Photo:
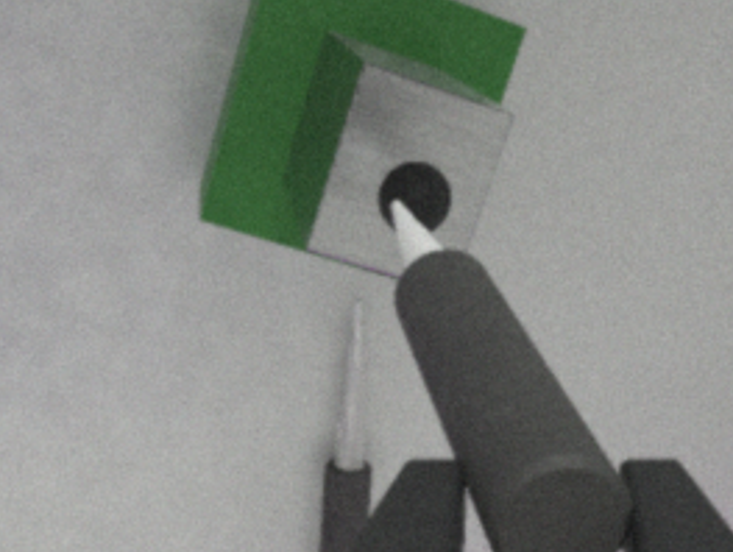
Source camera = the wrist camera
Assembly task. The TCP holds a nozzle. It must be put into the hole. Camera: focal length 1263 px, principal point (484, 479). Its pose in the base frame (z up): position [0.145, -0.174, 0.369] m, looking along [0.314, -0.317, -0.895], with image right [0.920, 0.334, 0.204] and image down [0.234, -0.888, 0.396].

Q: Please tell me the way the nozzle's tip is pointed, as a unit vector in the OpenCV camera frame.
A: [-0.19, -0.44, 0.87]

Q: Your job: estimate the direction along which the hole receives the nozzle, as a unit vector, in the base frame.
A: [0.00, 0.00, -1.00]

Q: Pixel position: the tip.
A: (396, 206)

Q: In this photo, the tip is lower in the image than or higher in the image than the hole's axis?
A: Higher

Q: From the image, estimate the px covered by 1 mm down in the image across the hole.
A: 5.1

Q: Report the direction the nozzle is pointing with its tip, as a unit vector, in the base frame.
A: [-0.01, 0.05, -1.00]

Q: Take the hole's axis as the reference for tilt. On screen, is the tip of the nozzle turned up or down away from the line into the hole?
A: up

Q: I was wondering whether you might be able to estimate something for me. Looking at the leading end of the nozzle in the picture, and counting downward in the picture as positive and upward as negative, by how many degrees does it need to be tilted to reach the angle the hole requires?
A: +3°

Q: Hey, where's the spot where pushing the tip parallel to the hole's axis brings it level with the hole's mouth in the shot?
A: (386, 191)

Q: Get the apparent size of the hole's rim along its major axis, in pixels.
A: 76

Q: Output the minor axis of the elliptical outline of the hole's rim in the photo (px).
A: 73

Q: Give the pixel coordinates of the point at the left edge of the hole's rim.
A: (377, 200)

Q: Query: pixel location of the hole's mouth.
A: (415, 199)
